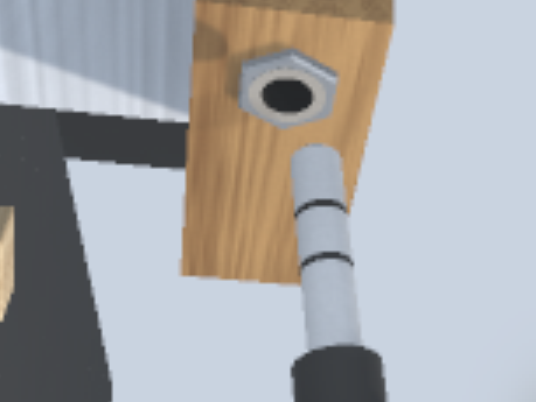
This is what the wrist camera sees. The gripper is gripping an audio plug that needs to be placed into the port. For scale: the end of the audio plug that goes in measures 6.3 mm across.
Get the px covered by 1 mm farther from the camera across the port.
5.4
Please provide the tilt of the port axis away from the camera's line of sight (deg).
48 degrees
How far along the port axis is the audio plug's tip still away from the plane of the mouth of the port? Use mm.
8.0 mm
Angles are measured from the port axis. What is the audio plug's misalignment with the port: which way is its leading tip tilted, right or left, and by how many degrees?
Left, 6 degrees
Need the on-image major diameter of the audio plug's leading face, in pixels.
35 px
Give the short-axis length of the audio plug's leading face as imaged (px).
21 px
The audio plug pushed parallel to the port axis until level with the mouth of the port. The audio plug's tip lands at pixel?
[316, 106]
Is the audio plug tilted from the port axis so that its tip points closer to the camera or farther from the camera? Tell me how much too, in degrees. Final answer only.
closer, 3 degrees
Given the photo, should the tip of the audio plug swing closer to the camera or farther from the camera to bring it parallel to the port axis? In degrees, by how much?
farther, 3 degrees
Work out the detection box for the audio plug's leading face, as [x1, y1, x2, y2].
[297, 143, 332, 164]
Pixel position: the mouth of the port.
[287, 95]
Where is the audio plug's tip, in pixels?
[314, 154]
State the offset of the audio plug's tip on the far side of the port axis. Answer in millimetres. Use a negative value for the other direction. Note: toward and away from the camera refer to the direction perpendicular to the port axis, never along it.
1.7
